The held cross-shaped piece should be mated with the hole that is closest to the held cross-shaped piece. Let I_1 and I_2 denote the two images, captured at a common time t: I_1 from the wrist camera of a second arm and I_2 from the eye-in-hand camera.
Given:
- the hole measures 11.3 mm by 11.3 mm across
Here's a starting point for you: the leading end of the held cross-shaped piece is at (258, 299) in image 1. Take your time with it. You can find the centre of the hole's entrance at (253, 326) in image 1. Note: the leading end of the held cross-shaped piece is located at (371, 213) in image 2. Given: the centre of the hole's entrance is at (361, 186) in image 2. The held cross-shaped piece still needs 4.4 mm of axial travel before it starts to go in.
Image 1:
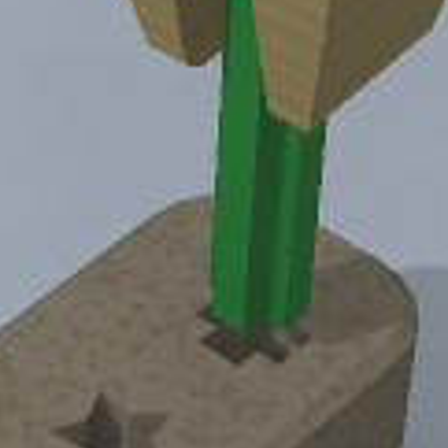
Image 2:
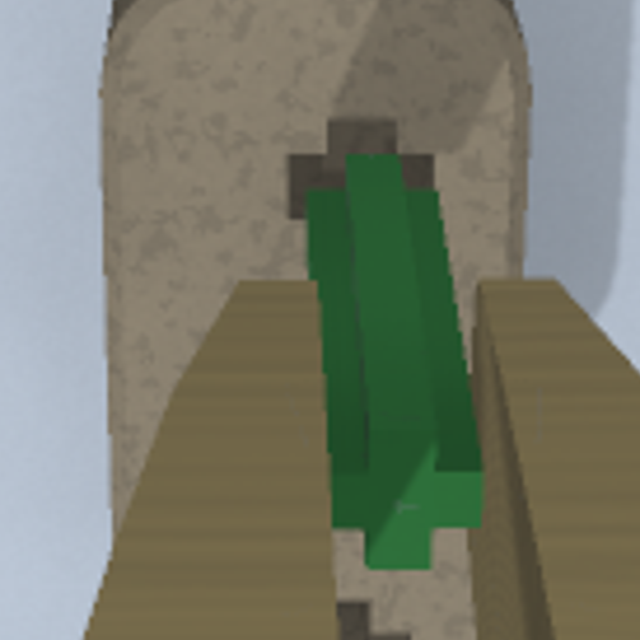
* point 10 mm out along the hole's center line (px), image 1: (258, 254)
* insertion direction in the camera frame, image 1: [0.01, 0.71, 0.71]
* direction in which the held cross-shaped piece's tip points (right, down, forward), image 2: [0.00, -0.33, 0.94]
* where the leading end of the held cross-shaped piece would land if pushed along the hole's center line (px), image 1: (256, 330)
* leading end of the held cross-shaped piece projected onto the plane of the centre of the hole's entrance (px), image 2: (369, 190)
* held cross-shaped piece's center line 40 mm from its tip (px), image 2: (399, 484)
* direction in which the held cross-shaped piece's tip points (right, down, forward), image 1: [0.01, 0.71, 0.71]
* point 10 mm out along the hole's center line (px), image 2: (366, 241)
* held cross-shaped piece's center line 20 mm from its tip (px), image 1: (270, 149)

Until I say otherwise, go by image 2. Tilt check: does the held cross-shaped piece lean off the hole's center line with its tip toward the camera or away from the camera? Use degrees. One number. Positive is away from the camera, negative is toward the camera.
0.1

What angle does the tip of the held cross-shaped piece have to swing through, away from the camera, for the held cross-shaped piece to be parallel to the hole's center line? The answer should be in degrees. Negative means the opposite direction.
-0.1
